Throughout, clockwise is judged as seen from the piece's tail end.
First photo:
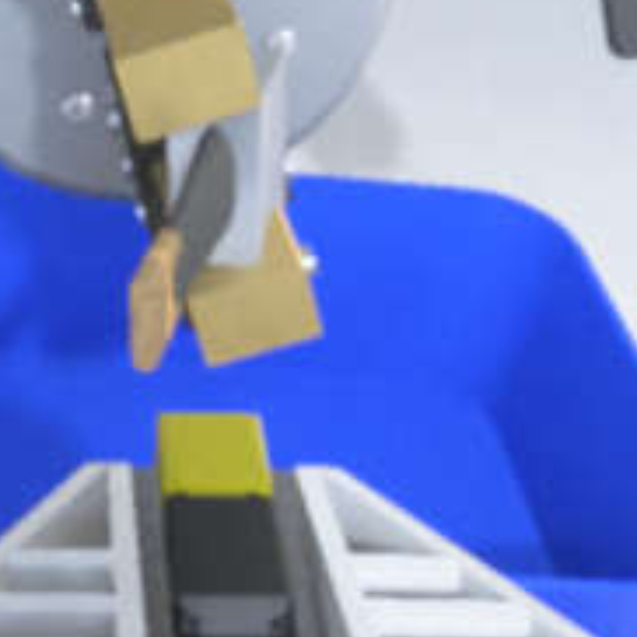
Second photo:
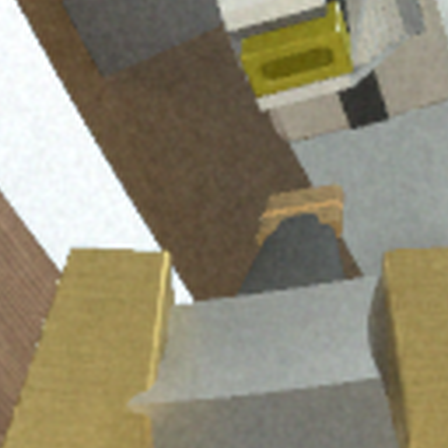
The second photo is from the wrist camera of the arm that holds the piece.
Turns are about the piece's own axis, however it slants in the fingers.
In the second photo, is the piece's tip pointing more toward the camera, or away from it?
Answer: Away

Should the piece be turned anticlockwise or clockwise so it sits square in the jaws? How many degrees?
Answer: 13 degrees clockwise

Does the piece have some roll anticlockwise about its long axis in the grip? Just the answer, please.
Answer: Yes
